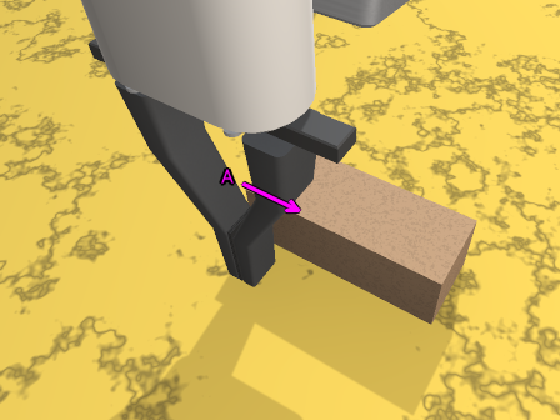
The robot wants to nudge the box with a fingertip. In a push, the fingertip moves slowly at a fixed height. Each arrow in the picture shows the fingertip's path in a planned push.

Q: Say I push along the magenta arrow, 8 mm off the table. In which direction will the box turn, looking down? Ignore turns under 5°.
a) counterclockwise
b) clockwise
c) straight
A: c
